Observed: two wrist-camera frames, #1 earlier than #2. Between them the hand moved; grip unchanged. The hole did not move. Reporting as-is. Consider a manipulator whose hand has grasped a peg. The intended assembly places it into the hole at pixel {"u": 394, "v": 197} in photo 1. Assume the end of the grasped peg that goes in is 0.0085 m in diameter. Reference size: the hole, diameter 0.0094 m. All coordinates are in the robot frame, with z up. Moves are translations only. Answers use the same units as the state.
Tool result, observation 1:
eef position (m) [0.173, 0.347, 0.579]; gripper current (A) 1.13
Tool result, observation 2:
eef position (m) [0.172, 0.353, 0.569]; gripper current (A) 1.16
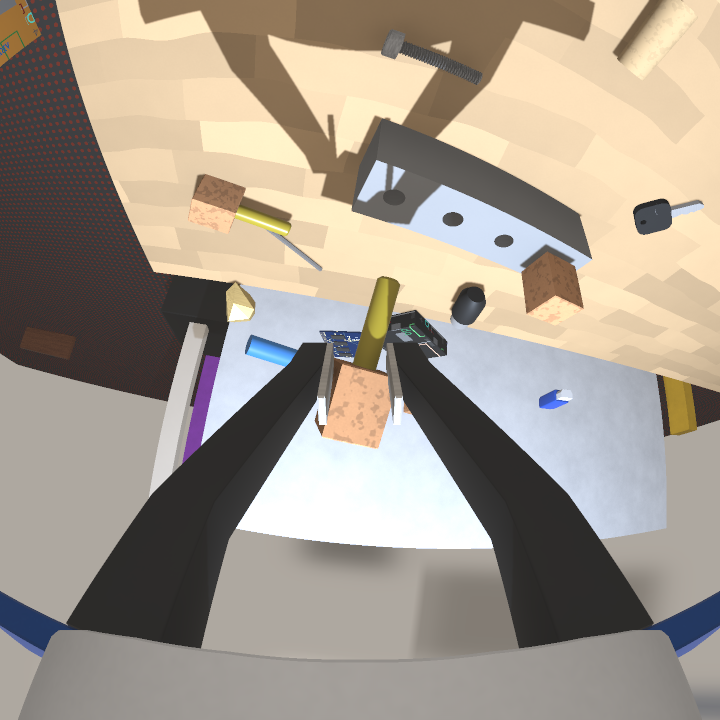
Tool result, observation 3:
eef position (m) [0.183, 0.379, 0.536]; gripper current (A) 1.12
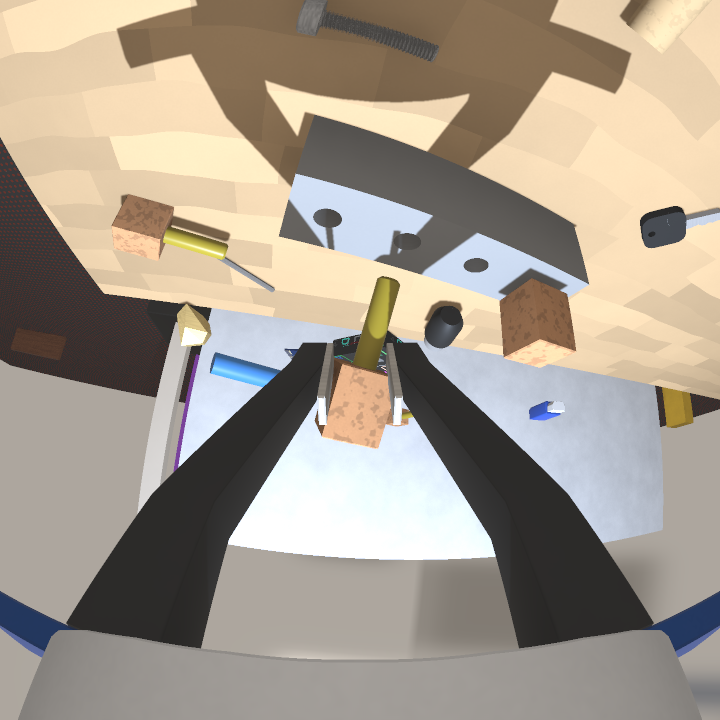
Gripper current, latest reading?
1.12 A
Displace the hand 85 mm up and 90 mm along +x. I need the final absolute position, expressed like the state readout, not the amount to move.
[0.273, 0.379, 0.621]
